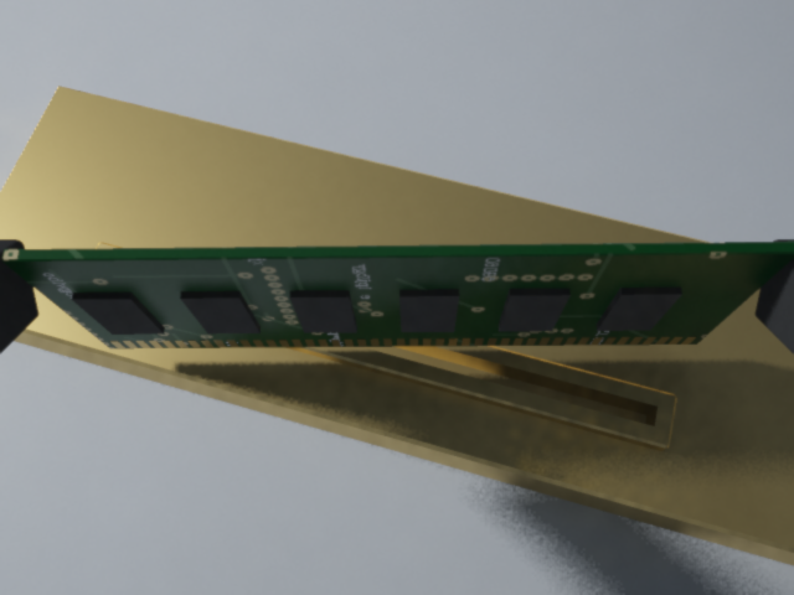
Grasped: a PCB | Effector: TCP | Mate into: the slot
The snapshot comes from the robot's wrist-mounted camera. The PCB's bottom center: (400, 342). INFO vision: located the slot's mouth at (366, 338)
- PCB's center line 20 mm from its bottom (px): (398, 294)
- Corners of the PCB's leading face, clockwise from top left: (126, 339), (680, 335), (681, 345), (124, 349)
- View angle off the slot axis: 19 deg
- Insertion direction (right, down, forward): [0.02, 0.37, 0.93]
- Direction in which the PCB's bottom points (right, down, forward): [0.02, 0.37, 0.93]
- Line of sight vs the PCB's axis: 18 deg
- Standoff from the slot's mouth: 2.8 mm
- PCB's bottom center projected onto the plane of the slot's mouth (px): (401, 347)
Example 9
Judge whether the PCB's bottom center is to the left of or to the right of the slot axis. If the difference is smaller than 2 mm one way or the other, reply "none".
Right
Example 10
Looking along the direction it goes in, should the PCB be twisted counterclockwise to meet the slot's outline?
No.
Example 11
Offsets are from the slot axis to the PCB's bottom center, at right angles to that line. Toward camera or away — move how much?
2.3 mm away from the camera.
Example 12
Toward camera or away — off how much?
2.3 mm toward the camera.
